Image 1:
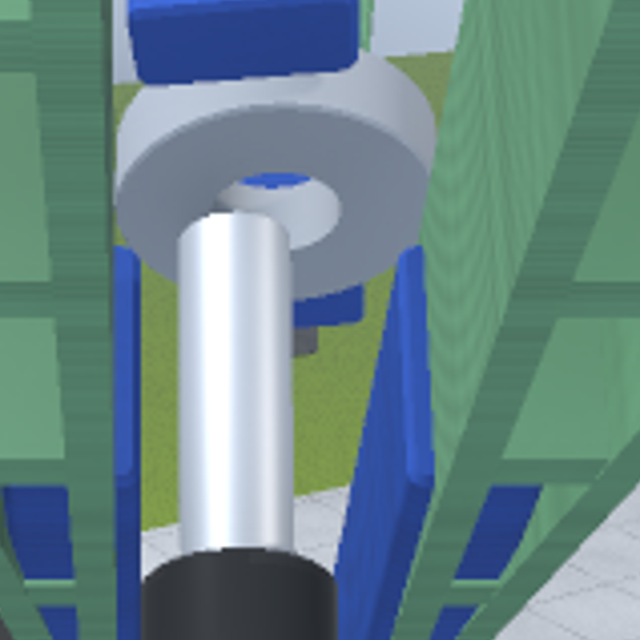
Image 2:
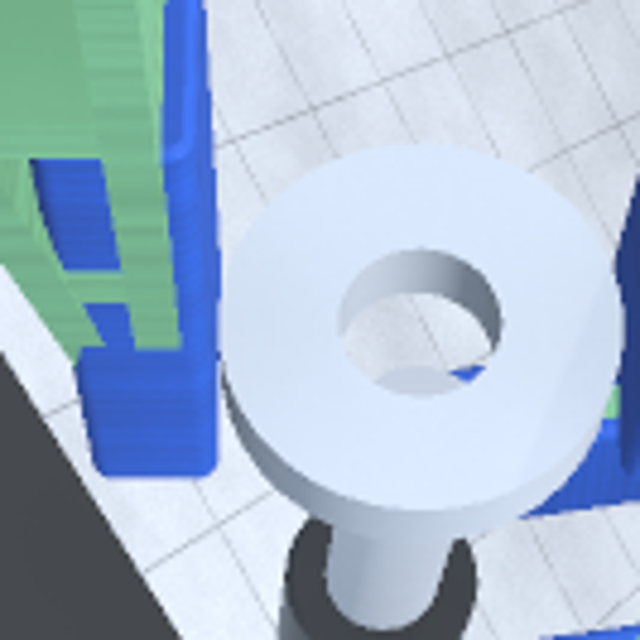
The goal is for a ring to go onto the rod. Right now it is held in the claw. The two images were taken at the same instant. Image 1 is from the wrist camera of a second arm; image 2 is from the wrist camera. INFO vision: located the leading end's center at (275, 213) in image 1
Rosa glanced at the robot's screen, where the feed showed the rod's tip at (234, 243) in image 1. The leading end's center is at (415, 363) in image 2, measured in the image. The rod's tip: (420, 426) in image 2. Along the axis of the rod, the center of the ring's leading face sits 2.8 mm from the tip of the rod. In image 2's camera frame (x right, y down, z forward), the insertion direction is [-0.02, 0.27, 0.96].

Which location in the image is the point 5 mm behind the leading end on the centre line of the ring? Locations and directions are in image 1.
(275, 159)

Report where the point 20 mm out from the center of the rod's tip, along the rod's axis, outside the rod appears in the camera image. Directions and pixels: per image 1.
(232, 24)

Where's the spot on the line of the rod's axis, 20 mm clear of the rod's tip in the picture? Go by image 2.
(455, 288)

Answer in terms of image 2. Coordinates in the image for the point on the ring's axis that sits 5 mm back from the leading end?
(419, 329)

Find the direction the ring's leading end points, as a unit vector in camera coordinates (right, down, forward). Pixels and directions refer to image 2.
[0.03, 0.27, 0.96]

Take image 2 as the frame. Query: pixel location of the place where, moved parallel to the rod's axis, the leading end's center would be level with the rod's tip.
(411, 381)

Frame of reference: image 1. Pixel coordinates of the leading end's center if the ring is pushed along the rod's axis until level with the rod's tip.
(276, 244)

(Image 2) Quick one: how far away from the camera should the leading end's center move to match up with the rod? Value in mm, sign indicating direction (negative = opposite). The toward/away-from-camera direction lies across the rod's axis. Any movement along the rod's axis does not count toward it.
-3.2

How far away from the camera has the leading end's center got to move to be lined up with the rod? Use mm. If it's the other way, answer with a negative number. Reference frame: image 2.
-3.2

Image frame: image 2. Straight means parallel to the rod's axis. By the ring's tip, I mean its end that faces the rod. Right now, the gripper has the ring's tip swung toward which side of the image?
Right

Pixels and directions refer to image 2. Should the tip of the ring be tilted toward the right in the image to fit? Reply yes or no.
no
